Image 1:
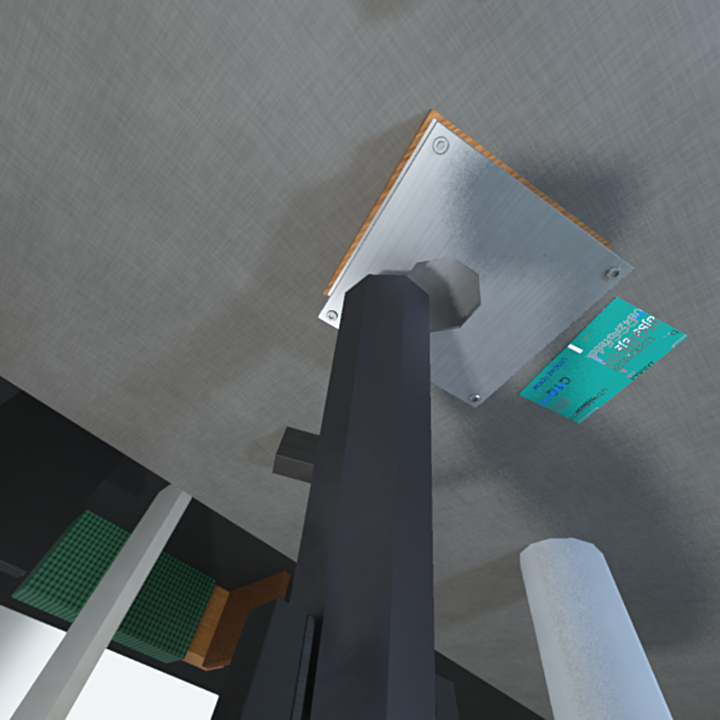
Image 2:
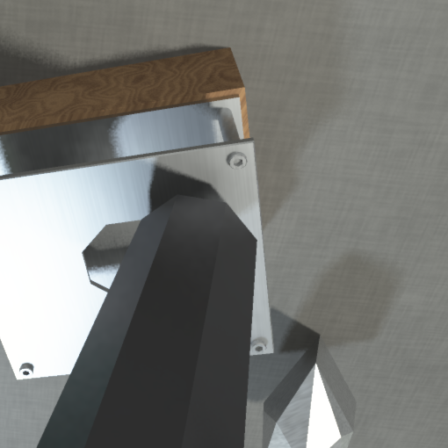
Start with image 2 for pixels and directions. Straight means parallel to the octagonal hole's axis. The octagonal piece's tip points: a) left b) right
b
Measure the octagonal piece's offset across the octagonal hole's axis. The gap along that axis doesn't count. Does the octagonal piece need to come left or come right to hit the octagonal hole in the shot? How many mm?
Left, 18 mm
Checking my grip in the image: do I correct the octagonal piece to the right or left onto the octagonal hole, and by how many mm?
Left, 18 mm
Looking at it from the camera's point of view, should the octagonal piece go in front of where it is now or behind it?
behind
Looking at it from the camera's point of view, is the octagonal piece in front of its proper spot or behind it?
front
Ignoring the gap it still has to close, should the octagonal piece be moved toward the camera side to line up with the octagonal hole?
No
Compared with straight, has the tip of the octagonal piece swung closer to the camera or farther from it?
farther
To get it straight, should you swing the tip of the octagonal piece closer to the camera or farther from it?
closer
